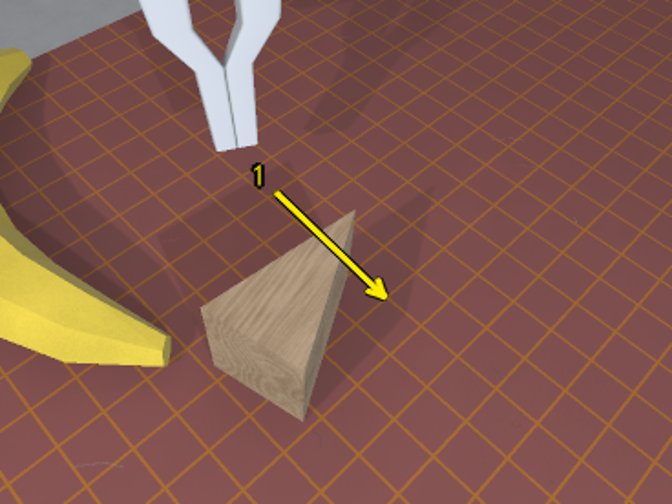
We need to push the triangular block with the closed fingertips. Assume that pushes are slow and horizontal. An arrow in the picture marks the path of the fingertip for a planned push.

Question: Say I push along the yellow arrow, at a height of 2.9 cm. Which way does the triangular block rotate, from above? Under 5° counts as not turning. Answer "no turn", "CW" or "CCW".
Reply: CW
